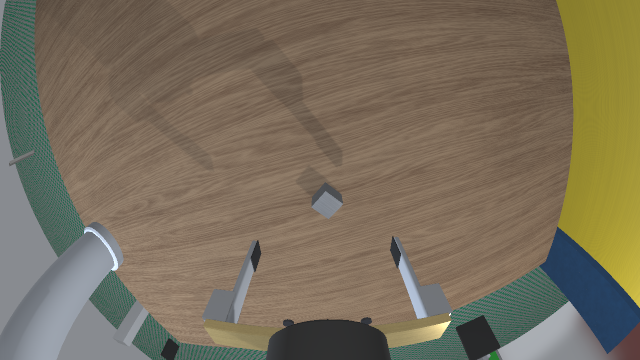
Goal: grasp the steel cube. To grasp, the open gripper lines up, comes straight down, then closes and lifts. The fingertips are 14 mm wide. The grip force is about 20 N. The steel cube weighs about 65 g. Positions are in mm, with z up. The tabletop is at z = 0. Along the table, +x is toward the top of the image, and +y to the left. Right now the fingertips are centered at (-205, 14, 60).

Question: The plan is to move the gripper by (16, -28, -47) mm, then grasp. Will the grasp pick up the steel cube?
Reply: Yes

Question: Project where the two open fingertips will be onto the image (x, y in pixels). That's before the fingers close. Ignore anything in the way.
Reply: (299, 202) and (408, 198)

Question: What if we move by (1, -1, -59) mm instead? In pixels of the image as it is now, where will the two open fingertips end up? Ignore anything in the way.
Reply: (274, 210) and (377, 207)

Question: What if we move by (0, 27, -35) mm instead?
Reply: (241, 222) and (353, 221)

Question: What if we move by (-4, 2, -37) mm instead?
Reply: (267, 225) and (378, 222)

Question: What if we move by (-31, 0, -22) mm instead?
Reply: (269, 258) and (379, 255)

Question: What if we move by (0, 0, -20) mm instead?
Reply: (264, 232) and (385, 229)

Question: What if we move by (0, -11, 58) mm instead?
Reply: (257, 305) and (428, 296)

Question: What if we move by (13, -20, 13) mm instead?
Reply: (281, 245) and (423, 238)

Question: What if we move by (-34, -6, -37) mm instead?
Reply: (278, 250) and (381, 247)
